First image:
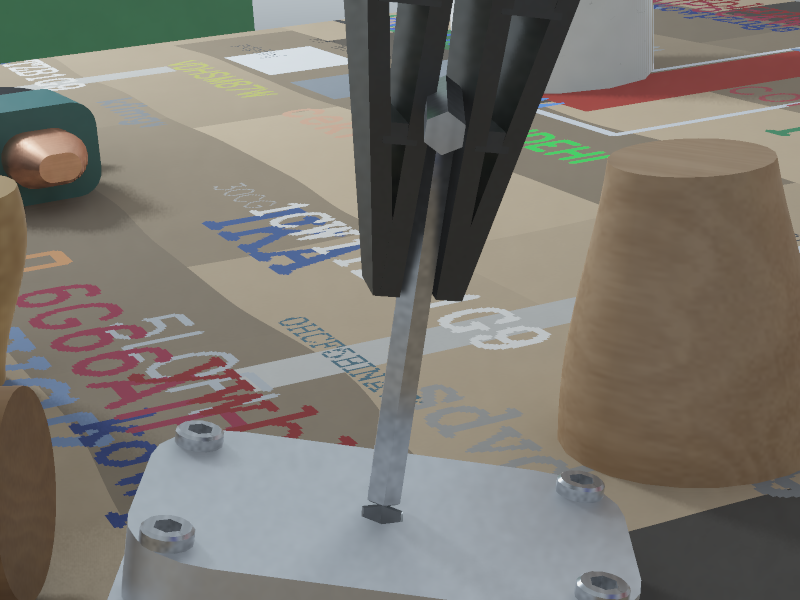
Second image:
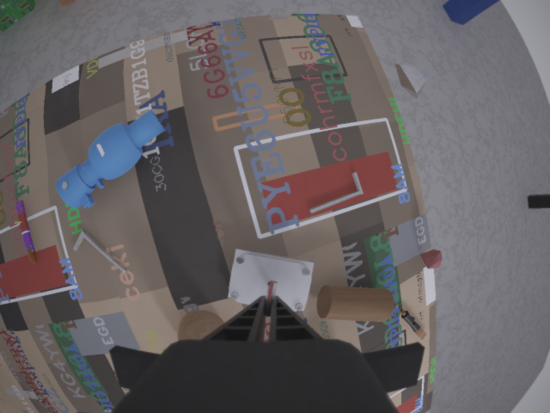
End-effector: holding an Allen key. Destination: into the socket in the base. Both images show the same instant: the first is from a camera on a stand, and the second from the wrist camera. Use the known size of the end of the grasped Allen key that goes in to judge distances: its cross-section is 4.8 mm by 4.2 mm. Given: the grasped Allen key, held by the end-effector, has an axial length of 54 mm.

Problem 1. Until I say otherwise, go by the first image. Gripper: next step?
Move the Allen key 2 mm toward the viewer. Then push it straight in.
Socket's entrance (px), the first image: (382, 513)
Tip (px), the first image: (383, 499)
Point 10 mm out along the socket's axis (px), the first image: (393, 441)
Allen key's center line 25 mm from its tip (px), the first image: (411, 315)
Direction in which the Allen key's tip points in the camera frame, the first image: [-0.14, 0.94, 0.32]
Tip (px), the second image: (270, 287)
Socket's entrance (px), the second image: (270, 284)
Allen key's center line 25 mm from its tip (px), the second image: (269, 297)
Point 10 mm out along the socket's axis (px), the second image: (270, 288)
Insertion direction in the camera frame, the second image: [0.00, 0.05, 1.00]
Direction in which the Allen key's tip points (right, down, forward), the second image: [0.00, 0.05, 1.00]
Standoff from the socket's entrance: 1 mm
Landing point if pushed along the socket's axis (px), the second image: (270, 287)
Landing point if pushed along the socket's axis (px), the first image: (382, 506)

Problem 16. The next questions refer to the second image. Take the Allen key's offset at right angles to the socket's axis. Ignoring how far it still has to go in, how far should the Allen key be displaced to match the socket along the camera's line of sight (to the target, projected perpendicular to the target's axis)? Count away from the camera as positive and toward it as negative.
-2 mm

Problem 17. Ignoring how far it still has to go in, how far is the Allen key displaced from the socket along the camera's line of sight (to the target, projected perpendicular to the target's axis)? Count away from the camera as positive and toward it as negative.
+2 mm
